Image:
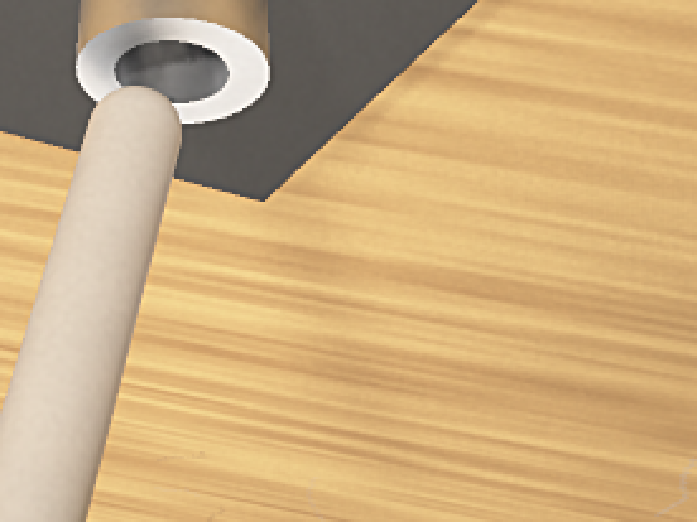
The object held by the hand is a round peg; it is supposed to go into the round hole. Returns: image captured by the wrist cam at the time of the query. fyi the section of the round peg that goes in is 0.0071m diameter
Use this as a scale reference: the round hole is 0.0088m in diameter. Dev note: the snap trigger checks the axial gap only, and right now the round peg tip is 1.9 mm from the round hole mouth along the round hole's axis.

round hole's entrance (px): [171, 72]
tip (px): [144, 98]
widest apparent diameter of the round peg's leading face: 42 px
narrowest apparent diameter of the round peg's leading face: 26 px
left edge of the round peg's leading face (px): [123, 94]
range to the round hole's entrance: 12.7 cm
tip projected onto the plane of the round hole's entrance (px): [144, 78]
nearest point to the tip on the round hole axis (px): [170, 92]
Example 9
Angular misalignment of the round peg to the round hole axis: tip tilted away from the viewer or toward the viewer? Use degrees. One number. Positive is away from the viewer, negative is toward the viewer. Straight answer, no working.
7
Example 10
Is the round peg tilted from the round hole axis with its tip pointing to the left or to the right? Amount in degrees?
10 degrees right
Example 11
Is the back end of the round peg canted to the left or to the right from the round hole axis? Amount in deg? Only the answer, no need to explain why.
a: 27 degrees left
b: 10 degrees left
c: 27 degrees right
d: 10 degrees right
b
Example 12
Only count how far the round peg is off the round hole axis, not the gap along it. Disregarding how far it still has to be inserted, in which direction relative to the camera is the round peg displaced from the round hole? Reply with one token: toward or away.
away
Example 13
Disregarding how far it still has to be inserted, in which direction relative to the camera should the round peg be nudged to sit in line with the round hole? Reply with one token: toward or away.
toward
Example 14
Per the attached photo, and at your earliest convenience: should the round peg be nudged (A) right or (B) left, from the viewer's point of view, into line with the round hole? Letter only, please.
A
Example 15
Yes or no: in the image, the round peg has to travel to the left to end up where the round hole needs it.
No
